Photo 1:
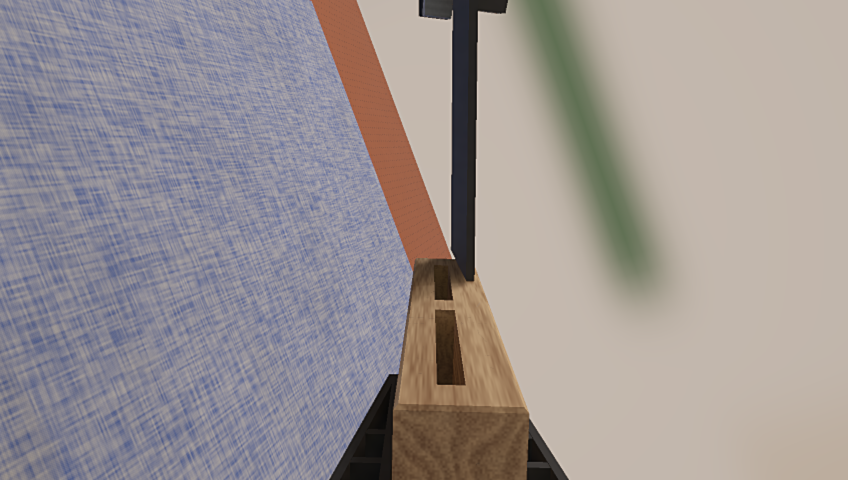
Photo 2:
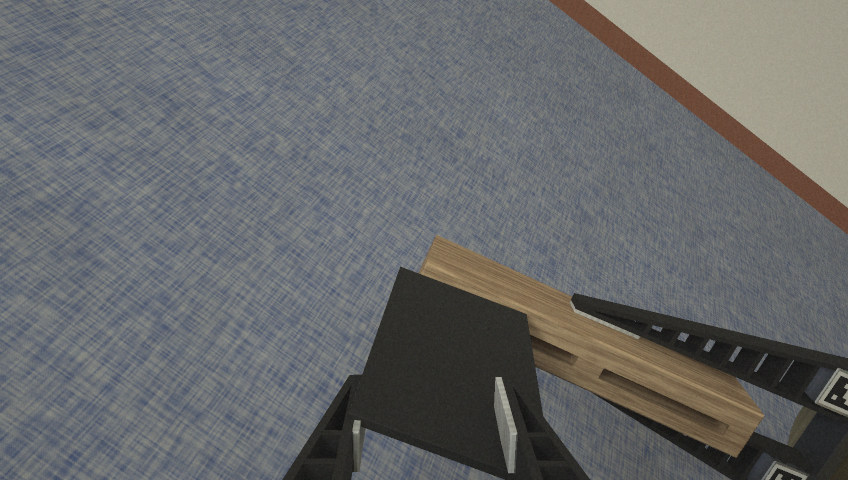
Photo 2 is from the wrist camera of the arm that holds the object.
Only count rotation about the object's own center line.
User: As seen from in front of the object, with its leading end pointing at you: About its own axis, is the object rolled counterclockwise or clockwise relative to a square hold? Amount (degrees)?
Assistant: Counterclockwise, 19.2°
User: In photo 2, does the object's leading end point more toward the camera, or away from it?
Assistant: Away
